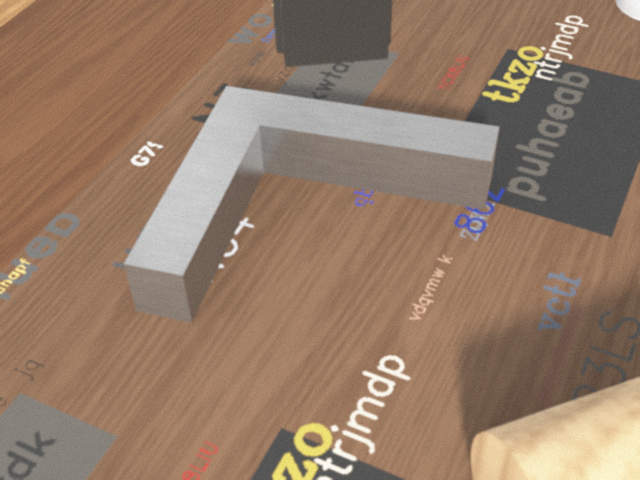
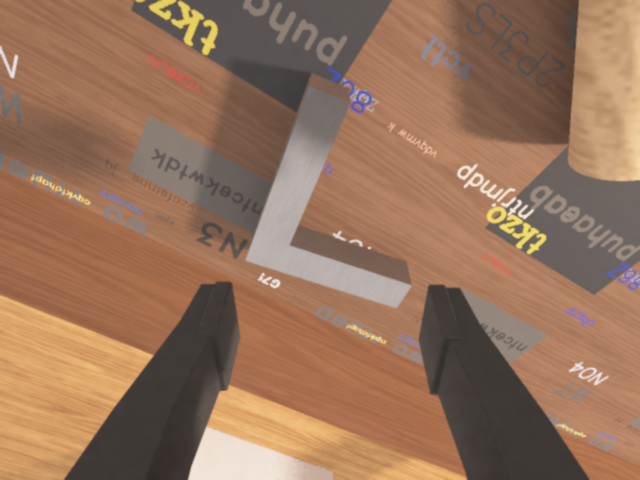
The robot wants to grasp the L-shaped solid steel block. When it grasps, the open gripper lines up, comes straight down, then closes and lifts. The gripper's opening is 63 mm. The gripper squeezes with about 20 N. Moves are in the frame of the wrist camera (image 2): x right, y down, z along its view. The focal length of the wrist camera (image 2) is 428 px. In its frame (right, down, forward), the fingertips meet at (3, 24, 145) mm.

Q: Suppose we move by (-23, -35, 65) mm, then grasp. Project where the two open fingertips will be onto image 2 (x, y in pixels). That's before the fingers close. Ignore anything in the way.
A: (216, 218) and (344, 219)

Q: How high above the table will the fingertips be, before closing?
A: 12 mm

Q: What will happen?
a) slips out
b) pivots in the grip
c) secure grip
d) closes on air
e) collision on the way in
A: c
